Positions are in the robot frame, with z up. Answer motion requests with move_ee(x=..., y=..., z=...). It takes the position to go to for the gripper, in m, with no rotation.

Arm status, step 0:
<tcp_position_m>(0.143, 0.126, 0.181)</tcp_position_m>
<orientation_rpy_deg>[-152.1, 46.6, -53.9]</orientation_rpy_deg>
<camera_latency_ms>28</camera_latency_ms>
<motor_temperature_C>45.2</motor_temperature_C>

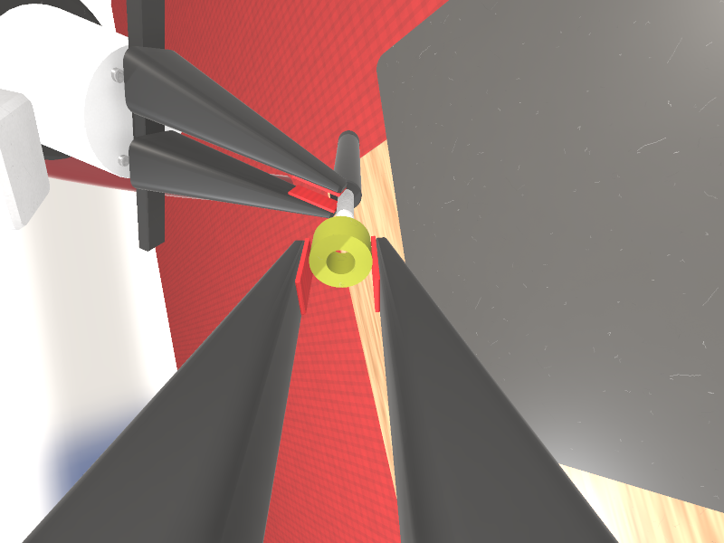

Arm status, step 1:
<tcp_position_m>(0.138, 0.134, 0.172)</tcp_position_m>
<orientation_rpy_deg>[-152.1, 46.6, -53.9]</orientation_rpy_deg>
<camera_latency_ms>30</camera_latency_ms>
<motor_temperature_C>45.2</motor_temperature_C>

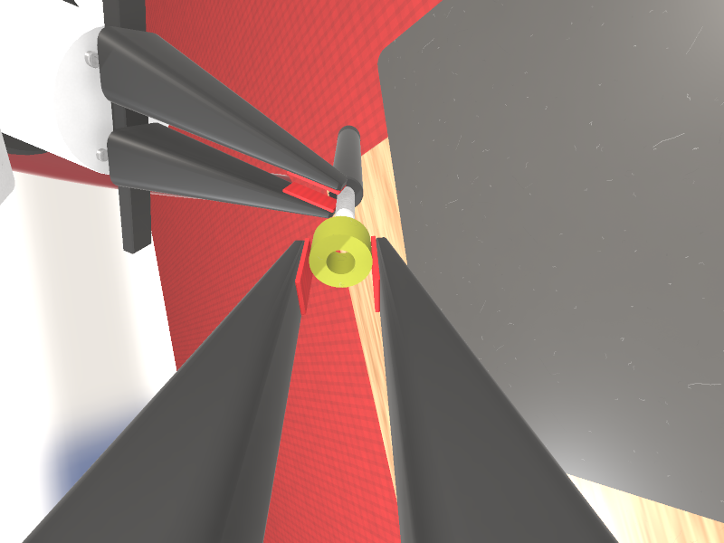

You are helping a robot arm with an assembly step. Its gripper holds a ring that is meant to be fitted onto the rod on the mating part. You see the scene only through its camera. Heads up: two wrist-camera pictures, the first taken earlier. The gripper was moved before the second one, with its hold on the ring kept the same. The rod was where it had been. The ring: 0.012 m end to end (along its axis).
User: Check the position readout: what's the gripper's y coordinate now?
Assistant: 0.134

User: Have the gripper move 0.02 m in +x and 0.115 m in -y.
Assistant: move_ee(x=0.158, y=0.019, z=0.172)

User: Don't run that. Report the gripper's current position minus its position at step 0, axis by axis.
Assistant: (-0.005, 0.008, -0.009)
